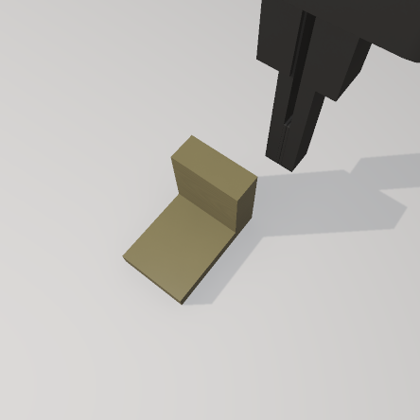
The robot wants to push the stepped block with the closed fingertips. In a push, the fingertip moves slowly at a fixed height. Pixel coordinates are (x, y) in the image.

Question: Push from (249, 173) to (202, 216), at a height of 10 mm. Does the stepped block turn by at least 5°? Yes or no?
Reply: No
